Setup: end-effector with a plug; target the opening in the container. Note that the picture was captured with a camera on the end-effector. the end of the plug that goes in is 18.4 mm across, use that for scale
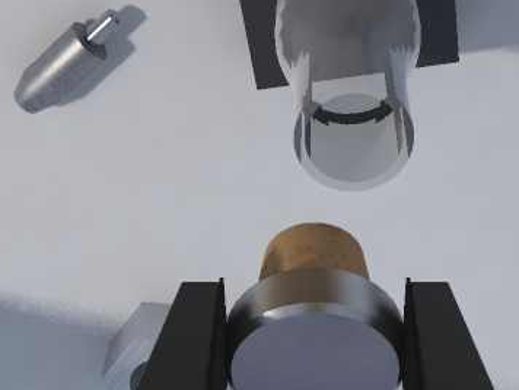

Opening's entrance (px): [353, 139]
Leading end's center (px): [313, 261]
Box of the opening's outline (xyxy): [304, 93, 402, 182]
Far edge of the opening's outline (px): [354, 182]
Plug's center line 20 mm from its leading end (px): [315, 355]
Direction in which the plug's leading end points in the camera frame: [-0.01, -0.74, 0.67]
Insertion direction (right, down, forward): [0.00, -0.64, 0.77]
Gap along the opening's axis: 51 mm
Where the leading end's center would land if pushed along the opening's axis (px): [313, 109]
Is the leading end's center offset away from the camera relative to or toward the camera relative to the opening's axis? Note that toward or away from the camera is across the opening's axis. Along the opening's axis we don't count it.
Toward
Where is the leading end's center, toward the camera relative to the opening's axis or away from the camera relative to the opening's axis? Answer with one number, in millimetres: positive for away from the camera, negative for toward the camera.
-7
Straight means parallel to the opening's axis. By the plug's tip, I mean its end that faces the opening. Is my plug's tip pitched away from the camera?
No.
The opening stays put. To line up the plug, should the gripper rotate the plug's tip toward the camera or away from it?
Rotate the tip 8.0° away from the camera.
